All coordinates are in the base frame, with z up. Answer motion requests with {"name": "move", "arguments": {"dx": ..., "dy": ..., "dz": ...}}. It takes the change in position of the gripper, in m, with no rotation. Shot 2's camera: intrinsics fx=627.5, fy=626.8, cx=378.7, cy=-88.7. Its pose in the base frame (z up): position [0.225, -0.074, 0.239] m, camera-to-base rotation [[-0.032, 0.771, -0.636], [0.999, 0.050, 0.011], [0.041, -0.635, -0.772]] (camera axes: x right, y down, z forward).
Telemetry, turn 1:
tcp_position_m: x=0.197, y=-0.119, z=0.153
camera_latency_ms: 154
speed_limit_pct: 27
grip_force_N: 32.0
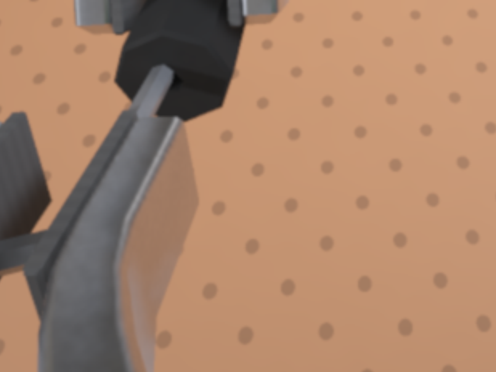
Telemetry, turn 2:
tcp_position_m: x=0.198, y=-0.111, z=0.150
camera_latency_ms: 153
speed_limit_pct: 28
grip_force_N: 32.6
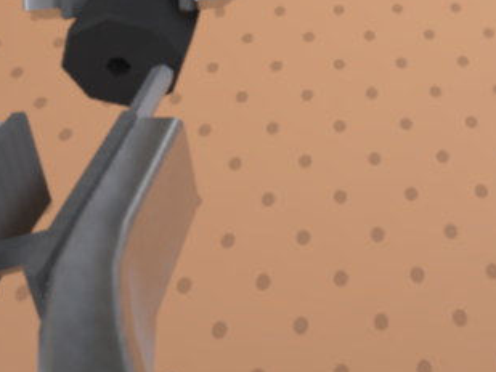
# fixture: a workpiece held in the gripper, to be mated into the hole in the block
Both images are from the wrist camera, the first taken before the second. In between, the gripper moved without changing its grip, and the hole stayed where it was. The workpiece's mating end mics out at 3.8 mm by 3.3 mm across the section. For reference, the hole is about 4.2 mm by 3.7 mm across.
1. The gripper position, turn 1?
x=0.197, y=-0.119, z=0.153
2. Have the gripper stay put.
{"name": "move", "arguments": {"dx": 0.000, "dy": 0.000, "dz": 0.000}}
